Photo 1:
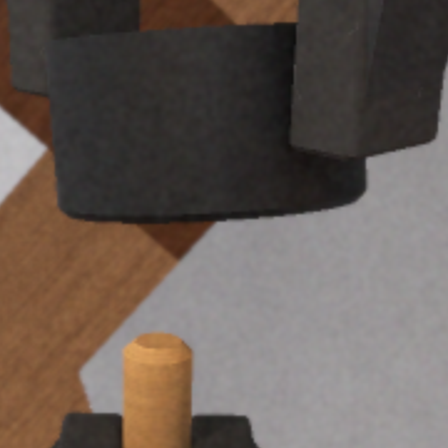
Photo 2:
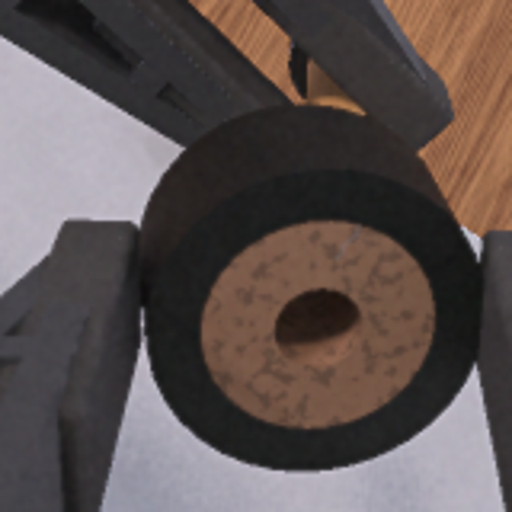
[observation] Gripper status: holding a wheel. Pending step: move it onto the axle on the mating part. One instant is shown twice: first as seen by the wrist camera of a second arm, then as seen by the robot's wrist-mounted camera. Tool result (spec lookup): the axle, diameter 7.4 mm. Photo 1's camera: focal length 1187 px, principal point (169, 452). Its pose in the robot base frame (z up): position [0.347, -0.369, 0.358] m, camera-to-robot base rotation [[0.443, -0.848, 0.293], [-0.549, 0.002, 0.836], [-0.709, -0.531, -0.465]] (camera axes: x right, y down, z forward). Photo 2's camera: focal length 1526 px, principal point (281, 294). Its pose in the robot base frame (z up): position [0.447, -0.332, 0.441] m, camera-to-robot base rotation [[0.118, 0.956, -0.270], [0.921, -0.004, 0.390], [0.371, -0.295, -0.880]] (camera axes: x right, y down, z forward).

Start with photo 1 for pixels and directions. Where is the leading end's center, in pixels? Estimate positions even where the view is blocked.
(211, 205)

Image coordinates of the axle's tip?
(158, 340)

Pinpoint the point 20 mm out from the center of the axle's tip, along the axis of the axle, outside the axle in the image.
(161, 147)

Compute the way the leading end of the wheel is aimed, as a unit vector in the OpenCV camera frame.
[0.06, 0.95, 0.30]

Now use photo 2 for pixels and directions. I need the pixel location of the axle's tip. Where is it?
(338, 170)

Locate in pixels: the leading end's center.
(292, 248)

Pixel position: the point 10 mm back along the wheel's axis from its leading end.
(308, 296)

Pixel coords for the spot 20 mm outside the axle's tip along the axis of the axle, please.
(340, 244)

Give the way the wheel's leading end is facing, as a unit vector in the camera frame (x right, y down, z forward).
[-0.14, -0.47, 0.87]

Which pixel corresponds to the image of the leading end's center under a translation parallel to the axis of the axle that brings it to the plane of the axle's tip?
(295, 193)

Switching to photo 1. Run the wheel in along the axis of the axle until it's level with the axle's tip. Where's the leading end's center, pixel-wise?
(206, 345)

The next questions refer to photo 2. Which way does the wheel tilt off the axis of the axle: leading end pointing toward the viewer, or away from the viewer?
toward

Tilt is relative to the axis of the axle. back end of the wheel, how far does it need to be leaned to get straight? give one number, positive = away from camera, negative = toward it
-3.4°

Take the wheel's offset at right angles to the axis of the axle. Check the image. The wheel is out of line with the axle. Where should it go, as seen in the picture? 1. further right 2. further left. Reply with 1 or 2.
1

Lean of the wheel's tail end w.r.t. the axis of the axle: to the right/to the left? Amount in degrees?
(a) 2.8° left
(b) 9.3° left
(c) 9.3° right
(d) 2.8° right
c

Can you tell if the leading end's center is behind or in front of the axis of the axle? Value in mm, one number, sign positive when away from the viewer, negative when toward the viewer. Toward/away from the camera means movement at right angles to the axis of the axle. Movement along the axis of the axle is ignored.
2.6

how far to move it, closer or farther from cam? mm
closer, 2.6 mm

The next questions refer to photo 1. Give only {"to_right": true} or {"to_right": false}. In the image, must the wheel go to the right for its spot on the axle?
{"to_right": false}

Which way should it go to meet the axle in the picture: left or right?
Left

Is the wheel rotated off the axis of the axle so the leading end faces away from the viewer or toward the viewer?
toward

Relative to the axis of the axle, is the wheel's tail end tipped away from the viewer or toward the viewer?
away
